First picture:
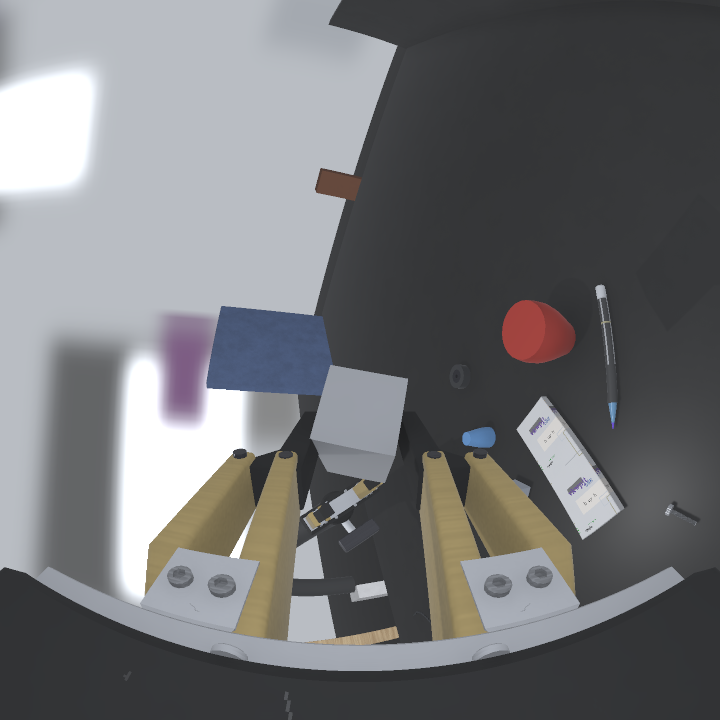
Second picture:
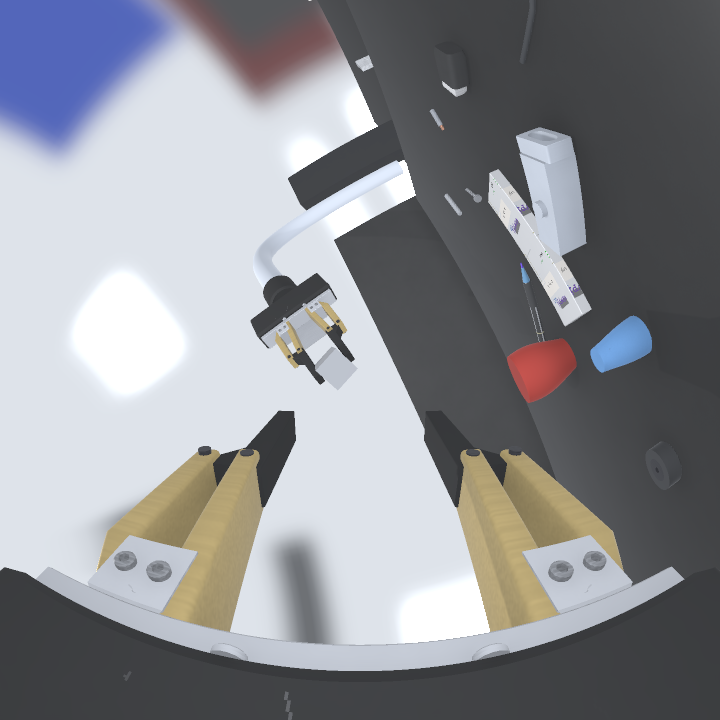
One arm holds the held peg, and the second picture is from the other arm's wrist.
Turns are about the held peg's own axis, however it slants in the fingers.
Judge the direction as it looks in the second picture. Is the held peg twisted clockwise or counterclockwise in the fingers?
counterclockwise
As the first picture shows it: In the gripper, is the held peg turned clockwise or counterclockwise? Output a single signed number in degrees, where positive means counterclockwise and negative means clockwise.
-11.8
